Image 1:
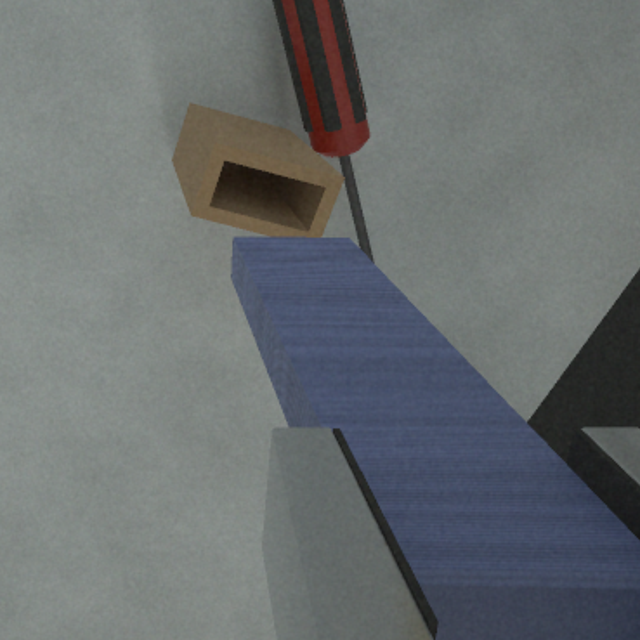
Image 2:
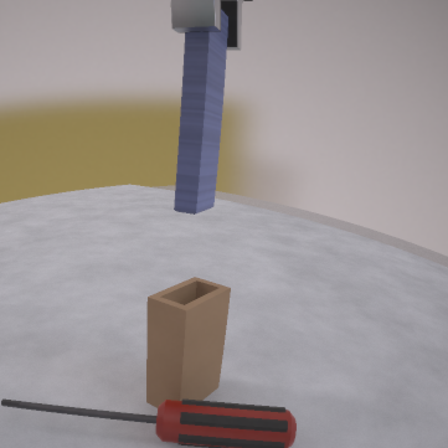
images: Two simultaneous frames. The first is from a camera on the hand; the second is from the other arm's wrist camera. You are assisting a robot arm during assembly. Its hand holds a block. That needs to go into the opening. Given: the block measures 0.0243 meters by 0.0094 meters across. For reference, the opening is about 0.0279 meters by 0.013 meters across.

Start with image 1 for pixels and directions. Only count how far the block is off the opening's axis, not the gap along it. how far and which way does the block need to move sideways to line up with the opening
3.5 mm right

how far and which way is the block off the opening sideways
3.5 mm left

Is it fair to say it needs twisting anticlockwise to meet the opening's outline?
No

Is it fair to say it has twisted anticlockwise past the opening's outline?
Yes

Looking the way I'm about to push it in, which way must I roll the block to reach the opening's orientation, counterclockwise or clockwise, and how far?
Clockwise, 15°.

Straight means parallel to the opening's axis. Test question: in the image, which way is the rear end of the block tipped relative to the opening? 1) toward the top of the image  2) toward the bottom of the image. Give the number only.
1

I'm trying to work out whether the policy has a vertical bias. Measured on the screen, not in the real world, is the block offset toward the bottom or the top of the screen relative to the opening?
Bottom

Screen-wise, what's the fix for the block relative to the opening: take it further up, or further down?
Take it further up on the screen.

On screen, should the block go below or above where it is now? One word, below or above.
above
